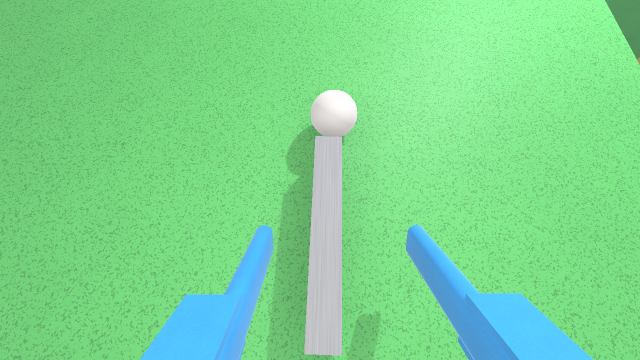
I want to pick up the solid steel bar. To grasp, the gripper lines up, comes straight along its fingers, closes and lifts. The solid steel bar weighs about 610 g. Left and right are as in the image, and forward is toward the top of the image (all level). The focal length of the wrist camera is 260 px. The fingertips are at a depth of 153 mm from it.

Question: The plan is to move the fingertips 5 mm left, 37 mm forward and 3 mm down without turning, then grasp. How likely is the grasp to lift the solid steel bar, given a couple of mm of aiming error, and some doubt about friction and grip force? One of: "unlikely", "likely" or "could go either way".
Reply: could go either way

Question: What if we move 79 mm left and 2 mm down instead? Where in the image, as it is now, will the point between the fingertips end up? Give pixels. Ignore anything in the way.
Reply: (206, 239)
